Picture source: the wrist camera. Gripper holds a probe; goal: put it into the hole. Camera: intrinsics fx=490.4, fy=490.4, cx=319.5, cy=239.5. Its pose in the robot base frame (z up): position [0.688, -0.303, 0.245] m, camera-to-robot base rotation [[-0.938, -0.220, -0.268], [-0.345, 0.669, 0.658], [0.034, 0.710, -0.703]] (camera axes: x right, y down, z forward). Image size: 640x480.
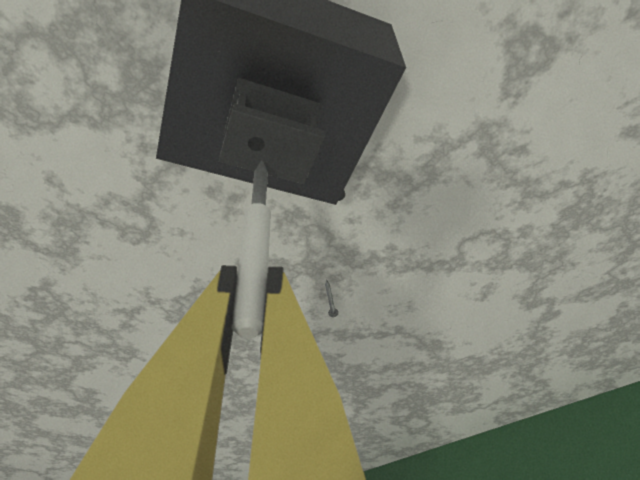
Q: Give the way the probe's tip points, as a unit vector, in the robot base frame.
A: [0.00, 0.00, -1.00]

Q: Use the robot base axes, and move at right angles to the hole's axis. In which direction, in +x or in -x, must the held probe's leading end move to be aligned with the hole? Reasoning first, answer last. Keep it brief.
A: Move right ≈ -3.1 mm, along [-0.98, -0.19, 0.00]
Move away from the camera ≈ -6.0 mm, along [-0.19, 0.98, 0.00]
x: -3.1 × -0.98 + -6.0 × -0.19 = 4.2 mm
Answer: +x

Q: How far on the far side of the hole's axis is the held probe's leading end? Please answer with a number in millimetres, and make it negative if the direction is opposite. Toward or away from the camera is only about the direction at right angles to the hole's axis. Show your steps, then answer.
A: Tip at [262, 161], hole at [256, 144]
Gap along the axis ≈ 3.4 mm
Pushed straight in, it lands at [262, 156]
Its miss has a component of 11.6 px away from the camera
Scale that way ≈ 1.93 px/mm
Offset = 11.6 / 1.93 = 6.0 mm
Answer: 6.0

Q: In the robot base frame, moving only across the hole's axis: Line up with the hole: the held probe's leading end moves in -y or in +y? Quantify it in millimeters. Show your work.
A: Move right ≈ -3.1 mm, along [-0.98, -0.19, 0.00]
Move away from the camera ≈ -6.0 mm, along [-0.19, 0.98, 0.00]
y: -3.1 × -0.19 + -6.0 × 0.98 = -5.3 mm
Answer: -y, 5.3 mm

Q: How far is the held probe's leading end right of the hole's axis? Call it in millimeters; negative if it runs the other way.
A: 3.1

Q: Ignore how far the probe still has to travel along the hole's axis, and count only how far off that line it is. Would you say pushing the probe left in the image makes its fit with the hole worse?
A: No

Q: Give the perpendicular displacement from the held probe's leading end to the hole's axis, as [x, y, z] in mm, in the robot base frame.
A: [4.2, -5.3, 0.0]

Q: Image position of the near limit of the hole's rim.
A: [256, 137]

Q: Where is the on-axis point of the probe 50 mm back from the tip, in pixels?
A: [255, 244]

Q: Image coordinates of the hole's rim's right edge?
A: [264, 145]

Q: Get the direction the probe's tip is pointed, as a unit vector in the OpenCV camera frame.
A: [-0.03, -0.71, 0.70]
